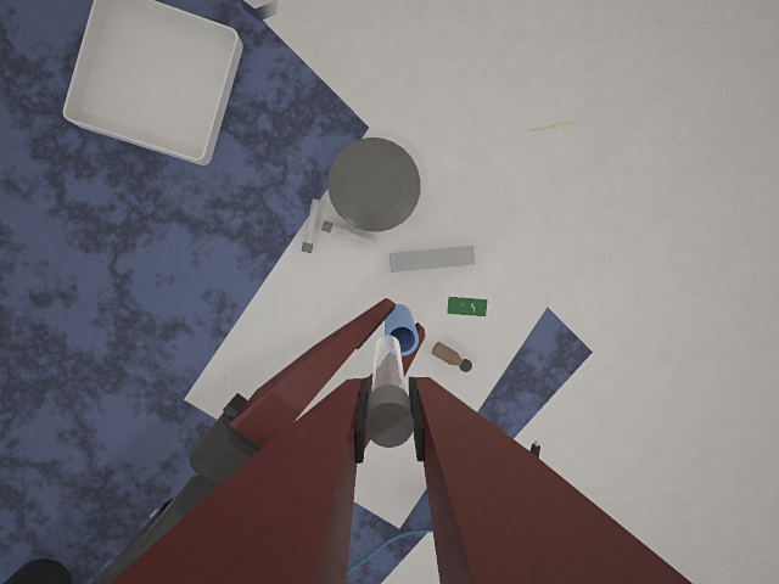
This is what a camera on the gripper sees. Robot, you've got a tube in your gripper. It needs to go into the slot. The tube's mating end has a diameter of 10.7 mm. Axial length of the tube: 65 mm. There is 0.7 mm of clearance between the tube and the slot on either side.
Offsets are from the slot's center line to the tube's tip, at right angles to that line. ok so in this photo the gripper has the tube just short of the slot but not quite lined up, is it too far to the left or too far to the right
too far to the left
